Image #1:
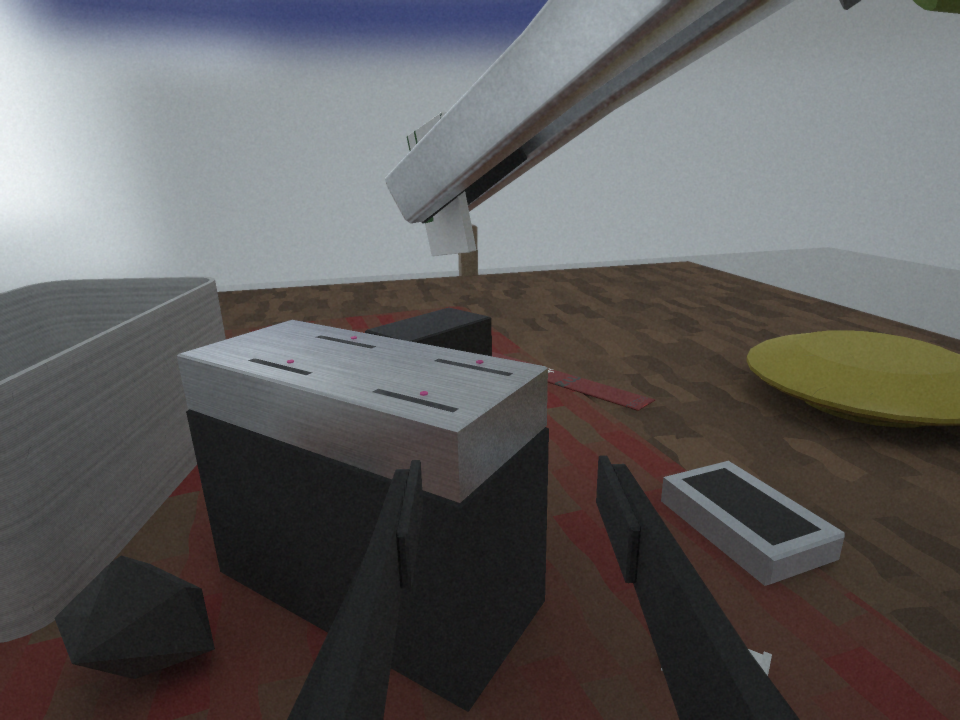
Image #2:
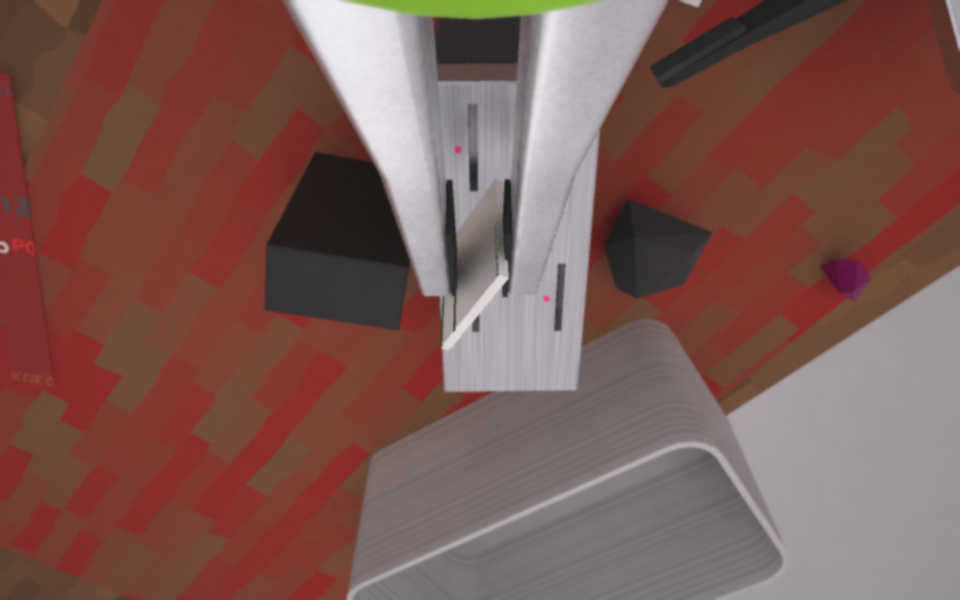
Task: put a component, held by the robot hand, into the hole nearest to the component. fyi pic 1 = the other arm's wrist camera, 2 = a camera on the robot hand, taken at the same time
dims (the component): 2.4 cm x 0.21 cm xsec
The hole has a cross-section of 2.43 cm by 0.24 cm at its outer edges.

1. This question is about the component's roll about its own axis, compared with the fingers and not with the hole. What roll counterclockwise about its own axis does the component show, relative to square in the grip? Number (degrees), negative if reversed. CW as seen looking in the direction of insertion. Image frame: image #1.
-30
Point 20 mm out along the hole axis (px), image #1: (470, 295)
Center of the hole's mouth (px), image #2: (473, 149)
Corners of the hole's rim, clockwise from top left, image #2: (467, 103), (477, 103), (478, 191), (469, 191)

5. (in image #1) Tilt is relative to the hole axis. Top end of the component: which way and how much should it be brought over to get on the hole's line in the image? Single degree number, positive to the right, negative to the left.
10°

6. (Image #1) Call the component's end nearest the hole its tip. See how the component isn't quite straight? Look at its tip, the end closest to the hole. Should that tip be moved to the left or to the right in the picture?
Left

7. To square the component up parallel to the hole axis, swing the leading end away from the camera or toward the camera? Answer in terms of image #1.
Away
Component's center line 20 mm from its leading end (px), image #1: (436, 174)
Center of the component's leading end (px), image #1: (452, 253)
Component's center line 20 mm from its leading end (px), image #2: (472, 274)

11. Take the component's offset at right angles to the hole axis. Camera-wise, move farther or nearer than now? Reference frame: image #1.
Nearer

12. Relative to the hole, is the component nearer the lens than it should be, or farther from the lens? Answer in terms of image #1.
Farther
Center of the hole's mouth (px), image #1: (472, 366)
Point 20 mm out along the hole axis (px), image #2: (473, 179)
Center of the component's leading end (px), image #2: (472, 217)
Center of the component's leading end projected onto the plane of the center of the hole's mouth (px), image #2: (472, 167)

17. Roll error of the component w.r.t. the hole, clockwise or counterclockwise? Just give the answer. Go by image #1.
Clockwise

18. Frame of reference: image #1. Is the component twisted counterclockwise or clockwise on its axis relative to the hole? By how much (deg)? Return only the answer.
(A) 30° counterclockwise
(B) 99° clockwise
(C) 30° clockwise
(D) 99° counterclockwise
C
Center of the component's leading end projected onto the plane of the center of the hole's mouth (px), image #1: (456, 363)
